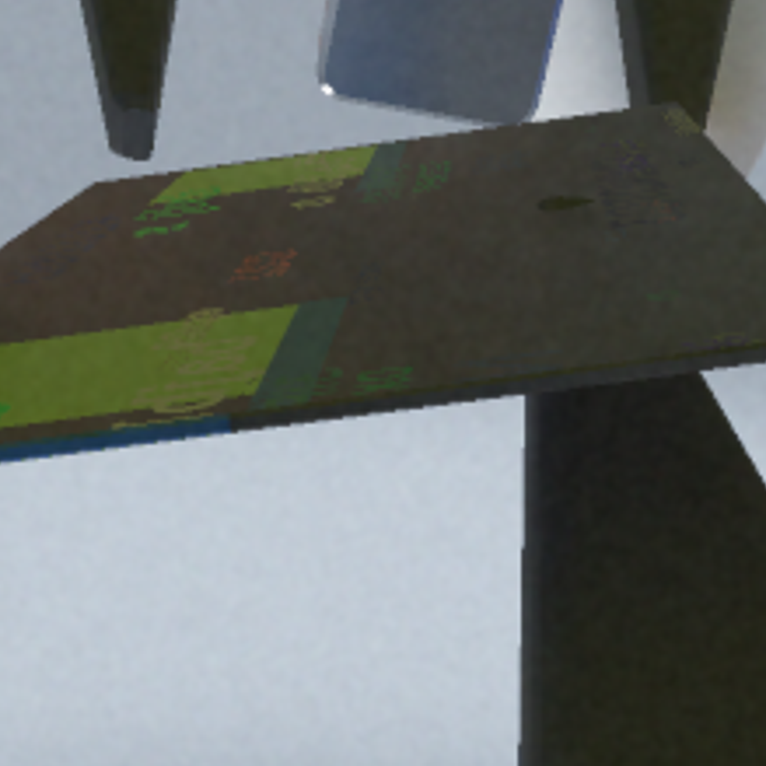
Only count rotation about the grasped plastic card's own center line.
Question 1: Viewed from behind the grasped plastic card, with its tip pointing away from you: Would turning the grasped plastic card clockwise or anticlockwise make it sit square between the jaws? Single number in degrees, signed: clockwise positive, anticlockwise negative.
12

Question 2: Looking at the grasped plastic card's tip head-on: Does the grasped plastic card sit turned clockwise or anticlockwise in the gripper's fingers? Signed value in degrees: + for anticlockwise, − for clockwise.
-12
